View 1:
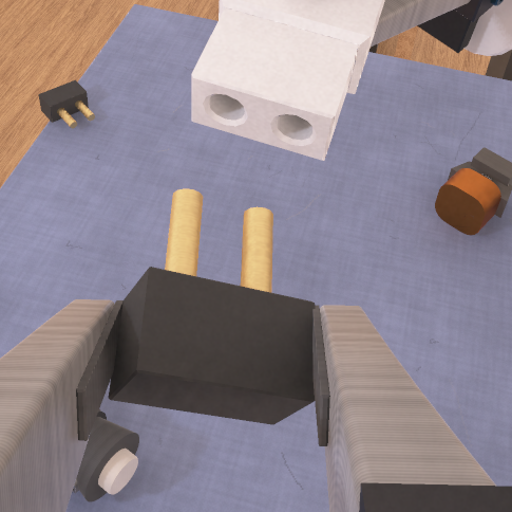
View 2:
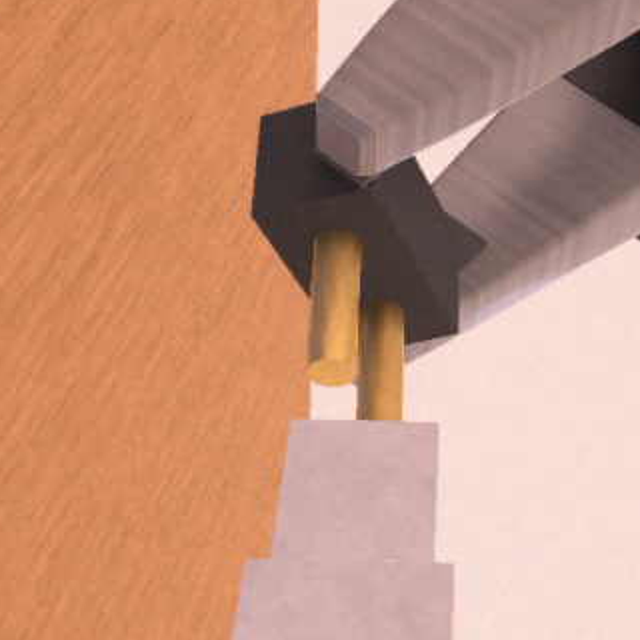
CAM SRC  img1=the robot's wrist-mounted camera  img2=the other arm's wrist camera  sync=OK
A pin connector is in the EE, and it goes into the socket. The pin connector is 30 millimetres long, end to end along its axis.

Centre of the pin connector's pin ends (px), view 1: (223, 205)

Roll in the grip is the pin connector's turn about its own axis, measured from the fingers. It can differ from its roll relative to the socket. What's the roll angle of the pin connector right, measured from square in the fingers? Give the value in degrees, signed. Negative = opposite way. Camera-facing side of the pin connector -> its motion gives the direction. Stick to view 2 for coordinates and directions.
-24.5

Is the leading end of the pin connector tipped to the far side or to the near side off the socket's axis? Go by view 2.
Far side
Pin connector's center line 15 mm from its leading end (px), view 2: (360, 287)

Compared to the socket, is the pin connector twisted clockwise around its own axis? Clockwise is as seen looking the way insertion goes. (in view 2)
Yes
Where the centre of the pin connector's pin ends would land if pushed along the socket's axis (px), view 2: (343, 524)
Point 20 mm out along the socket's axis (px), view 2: (380, 382)
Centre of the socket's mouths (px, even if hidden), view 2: (368, 521)

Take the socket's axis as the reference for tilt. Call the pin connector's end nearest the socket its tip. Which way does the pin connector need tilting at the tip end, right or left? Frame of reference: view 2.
Left

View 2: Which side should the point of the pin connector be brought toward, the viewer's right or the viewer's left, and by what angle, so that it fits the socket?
The viewer's left, 2.9°
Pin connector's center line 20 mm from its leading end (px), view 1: (216, 327)
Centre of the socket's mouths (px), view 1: (259, 120)
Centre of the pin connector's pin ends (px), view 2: (356, 406)
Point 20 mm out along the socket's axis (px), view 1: (219, 216)

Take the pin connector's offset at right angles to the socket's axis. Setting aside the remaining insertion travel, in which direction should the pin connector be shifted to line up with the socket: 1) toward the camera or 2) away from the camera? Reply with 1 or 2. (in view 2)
1

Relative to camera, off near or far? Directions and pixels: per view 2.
Far
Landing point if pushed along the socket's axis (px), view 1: (255, 127)

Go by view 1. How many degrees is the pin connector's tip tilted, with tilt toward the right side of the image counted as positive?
-16.1°

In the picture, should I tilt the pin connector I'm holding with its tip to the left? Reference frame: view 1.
No
